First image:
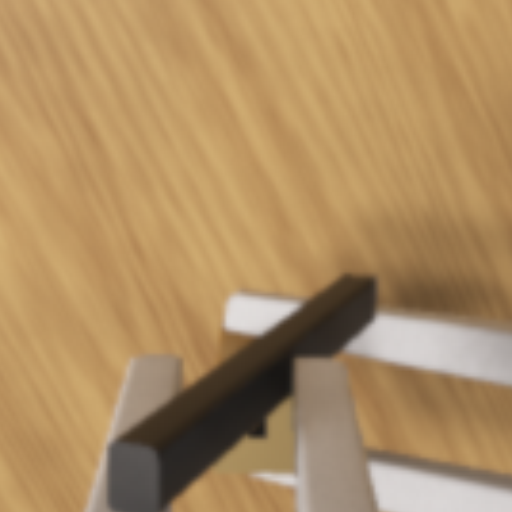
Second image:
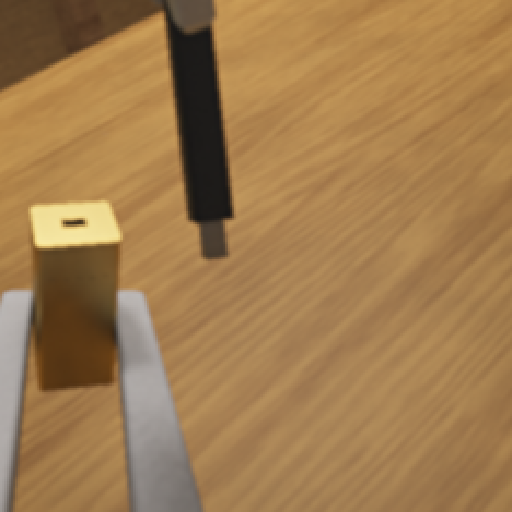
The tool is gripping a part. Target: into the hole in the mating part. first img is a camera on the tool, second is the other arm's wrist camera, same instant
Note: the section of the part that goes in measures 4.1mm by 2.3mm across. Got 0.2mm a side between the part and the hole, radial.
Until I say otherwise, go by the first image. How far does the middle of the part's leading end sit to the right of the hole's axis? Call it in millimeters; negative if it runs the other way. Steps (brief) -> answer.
Leading end at [371, 287], hole at [257, 423]
Gap along the axis ≈ 2.2 mm
Pushed straight in, it lands at [370, 285]
Its miss has a component of 112.4 px right
Scale that way ≈ 6.17 px/mm
Offset = 112.4 / 6.17 = 18.2 mm
=> 18.2

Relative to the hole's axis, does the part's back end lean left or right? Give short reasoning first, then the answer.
Leading end at [371, 287]
50 mm back along its center line: [246, 388]
If it were straight, that would be at [414, 372]
The difference has a component of 166.0 px left
At about 8.36 px/mm, that's 166.0 / 8.36 = 19.9 mm
Its back end leans asin(19.9 / 50) = 23° that way, so its leading end points right
=> left

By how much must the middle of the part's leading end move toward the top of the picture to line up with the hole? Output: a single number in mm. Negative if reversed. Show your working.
Leading end at [371, 287], hole at [257, 423]
Gap along the axis ≈ 2.2 mm
Pushed straight in, it lands at [370, 285]
Its miss has a component of 138.8 px toward the top of the picture
Scale that way ≈ 6.22 px/mm
Offset = 138.8 / 6.22 = 22.3 mm
=> -22.3

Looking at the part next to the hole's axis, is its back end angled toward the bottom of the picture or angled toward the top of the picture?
down

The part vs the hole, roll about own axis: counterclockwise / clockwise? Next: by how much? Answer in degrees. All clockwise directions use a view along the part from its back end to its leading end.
Can't tell exactly from this view: somewhere between 31 deg clockwise and 5 deg counterclockwise. I'd look again from closer, or from another side.

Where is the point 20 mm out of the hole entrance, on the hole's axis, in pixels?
[258, 466]

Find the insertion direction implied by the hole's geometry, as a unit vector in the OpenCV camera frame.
[0.02, 0.01, 1.00]

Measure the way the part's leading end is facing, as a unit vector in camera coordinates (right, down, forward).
[0.41, -0.06, 0.91]

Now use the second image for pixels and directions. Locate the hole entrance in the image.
[74, 222]

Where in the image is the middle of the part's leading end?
[215, 257]

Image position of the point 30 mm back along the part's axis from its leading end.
[196, 89]

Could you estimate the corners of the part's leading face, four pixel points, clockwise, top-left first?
[201, 258], [224, 254], [228, 257], [206, 260]

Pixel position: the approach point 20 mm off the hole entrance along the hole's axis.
[75, 131]

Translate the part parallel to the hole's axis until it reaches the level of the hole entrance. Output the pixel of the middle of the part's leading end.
[214, 267]

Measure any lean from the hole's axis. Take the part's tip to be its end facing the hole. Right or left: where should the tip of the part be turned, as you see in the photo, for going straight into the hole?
left

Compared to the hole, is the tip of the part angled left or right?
Right.
